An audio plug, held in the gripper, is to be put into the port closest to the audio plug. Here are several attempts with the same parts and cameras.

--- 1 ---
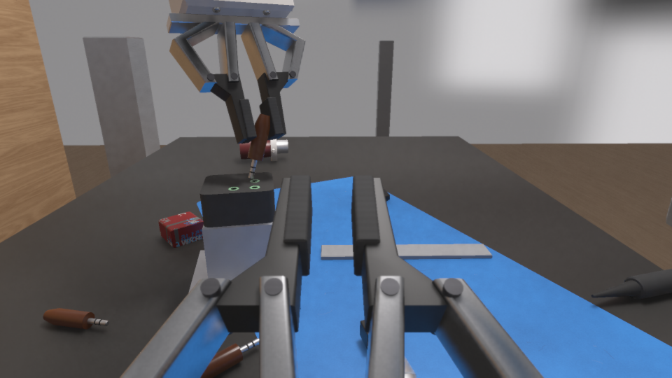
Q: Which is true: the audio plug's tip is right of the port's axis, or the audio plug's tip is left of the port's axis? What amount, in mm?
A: Left, 2.6 mm
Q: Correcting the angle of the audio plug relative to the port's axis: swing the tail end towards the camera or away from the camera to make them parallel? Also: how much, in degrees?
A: Towards, 8.6°
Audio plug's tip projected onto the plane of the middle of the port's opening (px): (251, 181)
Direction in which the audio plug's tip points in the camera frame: [-0.24, 0.96, 0.13]

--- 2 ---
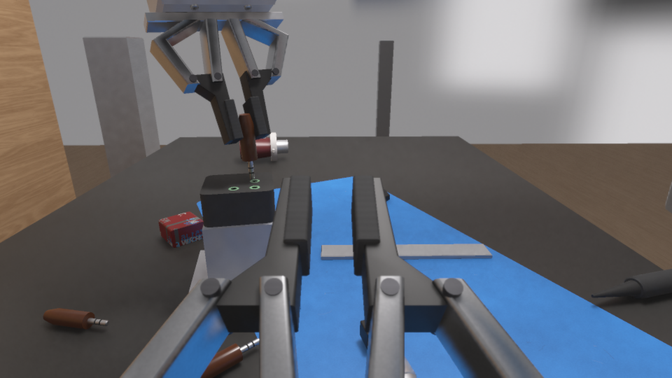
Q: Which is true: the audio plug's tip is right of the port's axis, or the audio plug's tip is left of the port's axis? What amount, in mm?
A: Left, 1.6 mm
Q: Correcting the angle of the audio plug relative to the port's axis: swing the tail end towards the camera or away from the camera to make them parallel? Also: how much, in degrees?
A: Away, 1.0°
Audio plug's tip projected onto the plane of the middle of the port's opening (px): (252, 180)
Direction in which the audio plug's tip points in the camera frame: [0.04, 0.93, 0.36]

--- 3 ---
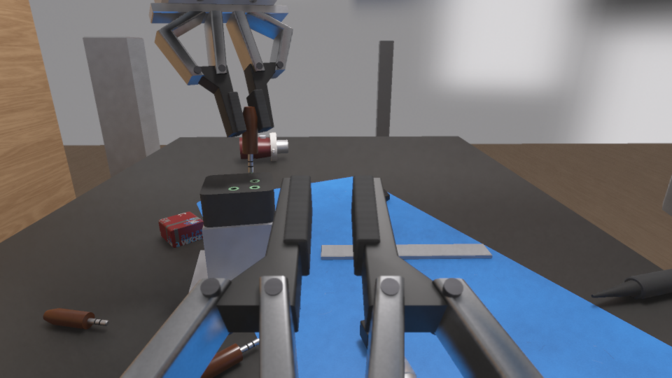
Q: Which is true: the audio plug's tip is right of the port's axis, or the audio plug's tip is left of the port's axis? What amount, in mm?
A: Left, 2.3 mm
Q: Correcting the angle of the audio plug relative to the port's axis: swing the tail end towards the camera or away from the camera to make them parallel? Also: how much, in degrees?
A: Towards, 2.8°
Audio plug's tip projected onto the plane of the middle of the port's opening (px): (251, 181)
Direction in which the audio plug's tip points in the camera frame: [-0.04, 0.96, 0.28]

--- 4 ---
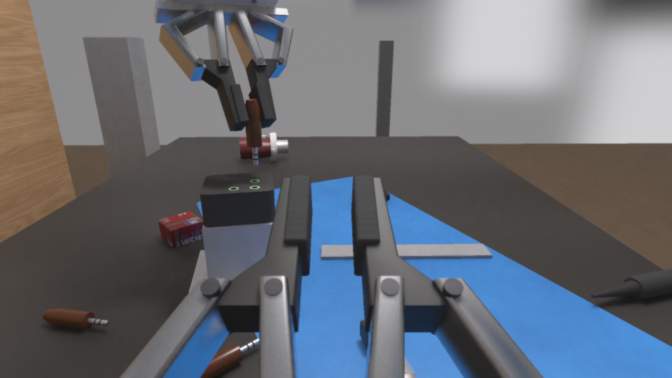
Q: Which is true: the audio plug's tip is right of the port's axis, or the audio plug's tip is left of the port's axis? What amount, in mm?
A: Right, 1.6 mm
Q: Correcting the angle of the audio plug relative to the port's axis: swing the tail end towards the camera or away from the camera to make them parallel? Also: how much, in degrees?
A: 0.0°
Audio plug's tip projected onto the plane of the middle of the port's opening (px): (257, 180)
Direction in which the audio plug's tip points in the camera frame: [0.00, 0.94, 0.34]

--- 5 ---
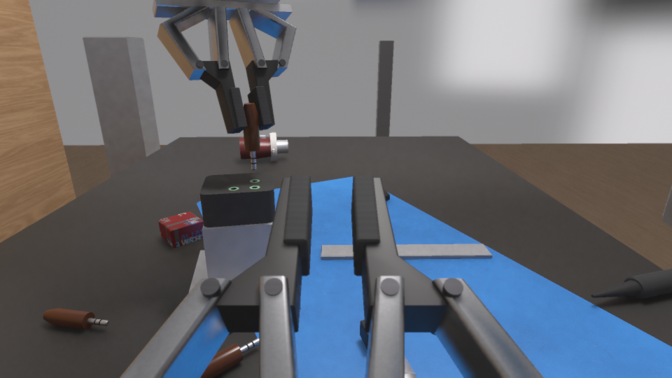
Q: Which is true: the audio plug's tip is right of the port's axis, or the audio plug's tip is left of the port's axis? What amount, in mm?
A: 0.0 mm
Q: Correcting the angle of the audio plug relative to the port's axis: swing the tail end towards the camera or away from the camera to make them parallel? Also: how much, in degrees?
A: 0.0°
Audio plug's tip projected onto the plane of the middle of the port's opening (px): (254, 181)
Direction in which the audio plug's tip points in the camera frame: [0.00, 0.94, 0.34]
